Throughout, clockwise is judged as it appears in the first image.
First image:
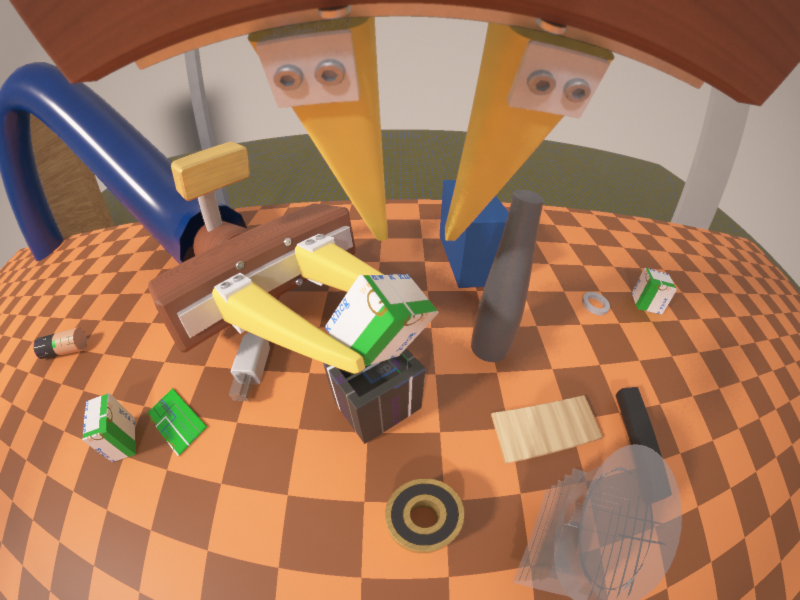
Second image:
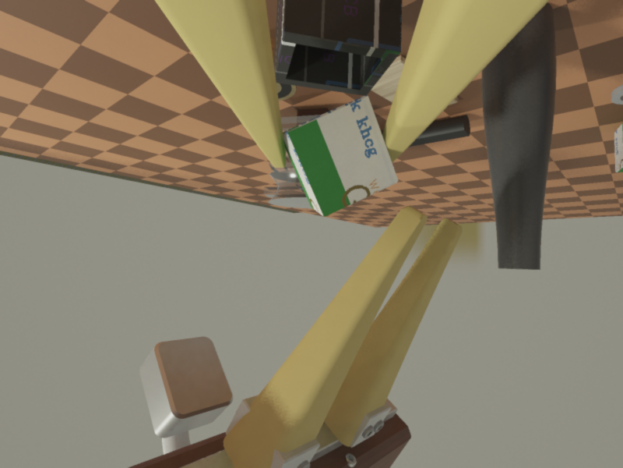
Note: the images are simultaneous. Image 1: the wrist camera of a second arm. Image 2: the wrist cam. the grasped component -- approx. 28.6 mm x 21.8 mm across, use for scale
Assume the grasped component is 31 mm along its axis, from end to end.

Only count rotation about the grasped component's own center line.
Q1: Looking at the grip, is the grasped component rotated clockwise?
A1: Yes
